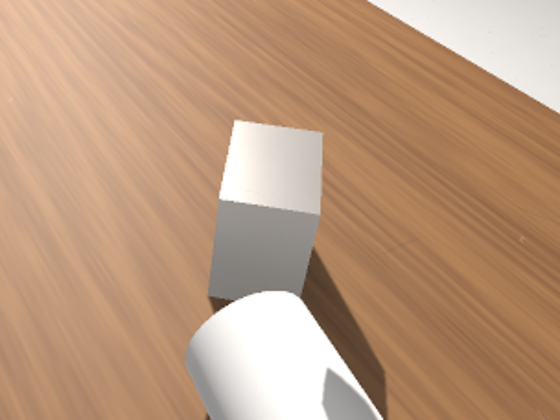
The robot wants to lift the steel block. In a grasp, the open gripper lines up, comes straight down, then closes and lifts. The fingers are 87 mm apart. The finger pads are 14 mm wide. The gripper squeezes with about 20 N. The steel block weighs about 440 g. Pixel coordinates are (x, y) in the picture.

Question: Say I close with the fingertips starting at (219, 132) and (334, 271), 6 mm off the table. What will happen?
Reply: It slips out as the fingers close.
